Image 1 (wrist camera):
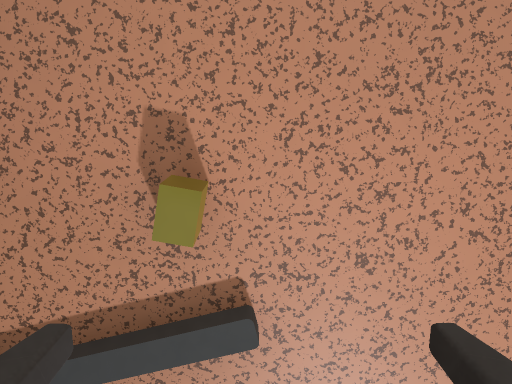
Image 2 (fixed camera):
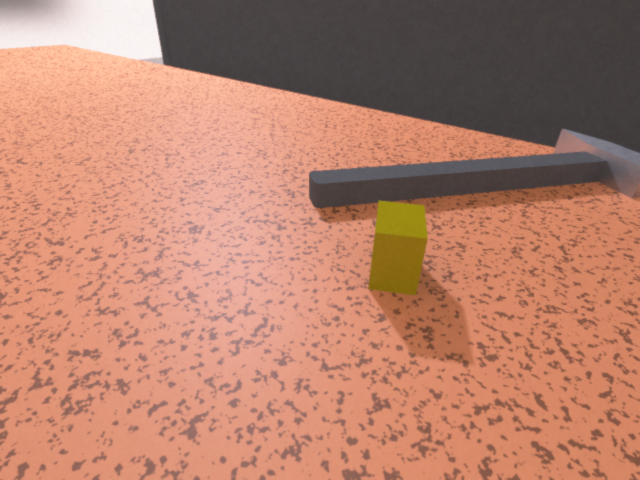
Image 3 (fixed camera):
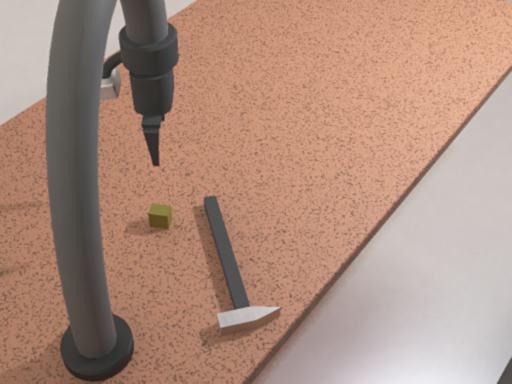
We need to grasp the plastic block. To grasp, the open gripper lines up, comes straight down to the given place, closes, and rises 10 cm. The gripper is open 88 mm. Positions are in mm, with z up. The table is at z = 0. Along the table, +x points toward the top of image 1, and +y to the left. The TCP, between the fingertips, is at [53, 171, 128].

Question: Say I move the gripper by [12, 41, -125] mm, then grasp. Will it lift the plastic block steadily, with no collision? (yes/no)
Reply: yes
